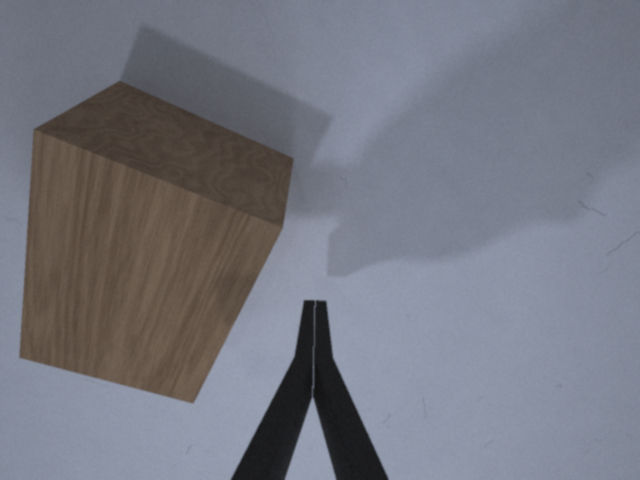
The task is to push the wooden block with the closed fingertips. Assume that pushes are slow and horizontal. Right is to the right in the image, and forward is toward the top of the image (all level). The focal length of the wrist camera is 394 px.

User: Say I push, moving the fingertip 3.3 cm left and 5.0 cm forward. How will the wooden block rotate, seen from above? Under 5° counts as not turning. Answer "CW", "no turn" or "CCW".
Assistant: CCW
